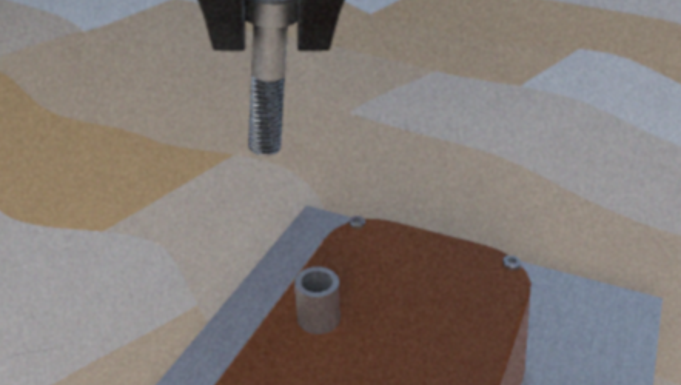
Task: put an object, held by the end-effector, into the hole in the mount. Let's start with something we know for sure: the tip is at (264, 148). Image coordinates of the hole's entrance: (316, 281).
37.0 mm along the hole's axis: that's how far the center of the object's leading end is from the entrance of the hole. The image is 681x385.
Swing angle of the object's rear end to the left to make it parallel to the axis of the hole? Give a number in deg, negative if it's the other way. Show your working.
Tip at (264, 148)
20 mm back along its center line: (269, 44)
If it were straight, that would be at (256, 43)
The difference has a component of 13.2 px to the right
At about 5.98 px/mm, that's 13.2 / 5.98 = 2.2 mm
Its rear end leans asin(2.2 / 20) = 6° that way, so its tip points to the left
Final answer: 6
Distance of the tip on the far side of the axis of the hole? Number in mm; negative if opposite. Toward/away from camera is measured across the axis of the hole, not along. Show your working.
Tip at (264, 148), hole at (316, 281)
Gap along the axis ≈ 37.0 mm
Pushed straight in, it lands at (277, 313)
Its miss has a component of 29.5 px nearer to the camera
Scale that way ≈ 3.47 px/mm
Offset = 29.5 / 3.47 = 8.5 mm
Final answer: -8.5
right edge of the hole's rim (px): (332, 280)
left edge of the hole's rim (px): (300, 282)
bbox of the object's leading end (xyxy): [248, 139, 280, 156]
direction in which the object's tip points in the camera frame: [-0.04, 0.93, 0.38]
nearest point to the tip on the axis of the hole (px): (308, 122)
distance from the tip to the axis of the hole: 11.8 mm
